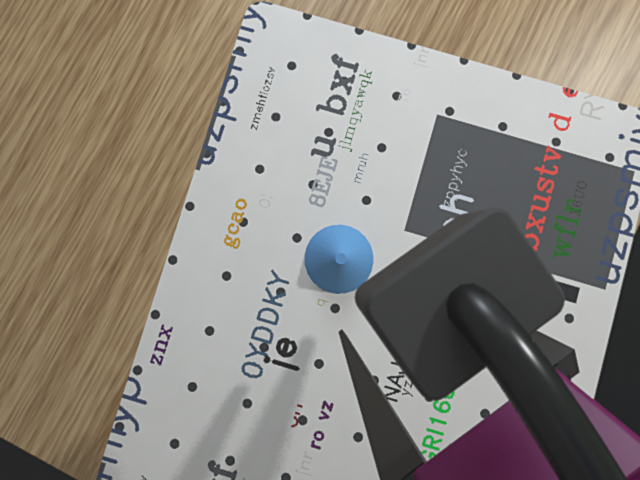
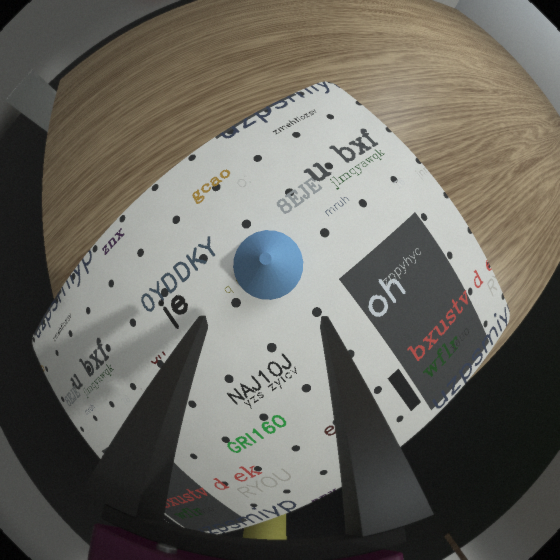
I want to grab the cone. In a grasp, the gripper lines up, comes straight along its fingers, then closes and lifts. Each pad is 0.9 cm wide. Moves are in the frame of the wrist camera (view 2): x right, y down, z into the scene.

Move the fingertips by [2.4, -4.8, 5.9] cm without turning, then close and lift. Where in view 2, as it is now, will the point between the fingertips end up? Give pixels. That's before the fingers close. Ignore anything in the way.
[299, 246]

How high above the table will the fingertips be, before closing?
1.9 cm

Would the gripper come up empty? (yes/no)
yes
